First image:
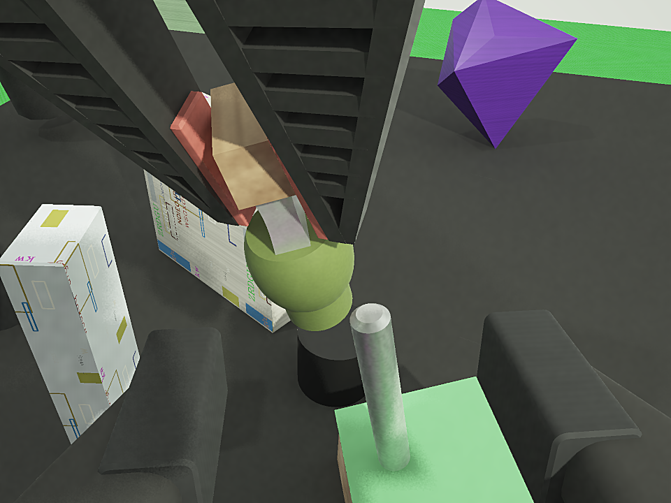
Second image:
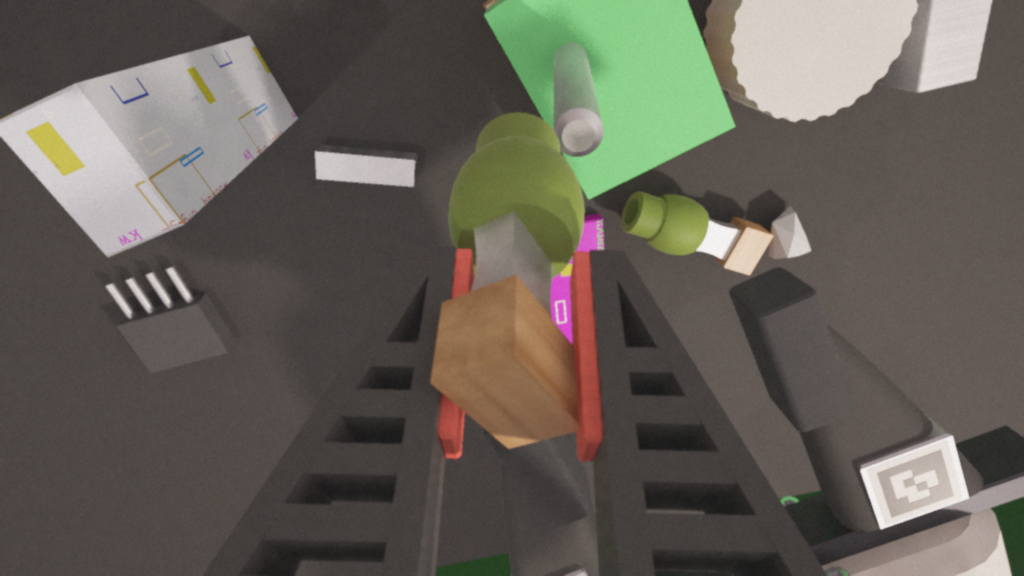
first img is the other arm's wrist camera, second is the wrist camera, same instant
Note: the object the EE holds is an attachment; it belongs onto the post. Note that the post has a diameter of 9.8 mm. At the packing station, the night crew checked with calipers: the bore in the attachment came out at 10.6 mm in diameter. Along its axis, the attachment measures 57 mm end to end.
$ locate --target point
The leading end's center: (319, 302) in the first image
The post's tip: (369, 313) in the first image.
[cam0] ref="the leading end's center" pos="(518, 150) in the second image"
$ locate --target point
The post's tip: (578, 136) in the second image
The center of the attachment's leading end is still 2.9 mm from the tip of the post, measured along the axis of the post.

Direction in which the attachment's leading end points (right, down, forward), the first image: [0.19, 0.62, 0.76]
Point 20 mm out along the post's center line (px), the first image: (357, 248)
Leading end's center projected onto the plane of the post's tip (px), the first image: (321, 311)
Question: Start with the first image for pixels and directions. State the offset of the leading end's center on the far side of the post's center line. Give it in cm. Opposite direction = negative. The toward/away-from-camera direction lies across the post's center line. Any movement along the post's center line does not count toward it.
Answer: 0.4
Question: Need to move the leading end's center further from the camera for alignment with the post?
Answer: No
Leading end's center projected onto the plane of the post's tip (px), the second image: (518, 144)
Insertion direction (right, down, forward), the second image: [0.06, -0.57, 0.82]
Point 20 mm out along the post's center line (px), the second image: (583, 178)
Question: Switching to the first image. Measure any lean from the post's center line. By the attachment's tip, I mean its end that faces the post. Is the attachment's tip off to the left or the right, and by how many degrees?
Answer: The right, 4°
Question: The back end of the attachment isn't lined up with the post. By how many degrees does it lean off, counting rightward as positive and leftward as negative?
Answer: -4°
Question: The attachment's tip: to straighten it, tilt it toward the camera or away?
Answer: Toward, by 11°.
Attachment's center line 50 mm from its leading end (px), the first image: (256, 142)
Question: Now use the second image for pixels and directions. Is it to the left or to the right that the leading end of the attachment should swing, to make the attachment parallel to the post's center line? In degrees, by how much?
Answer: Right, 2°
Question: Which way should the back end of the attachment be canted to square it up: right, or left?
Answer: It should be canted left.
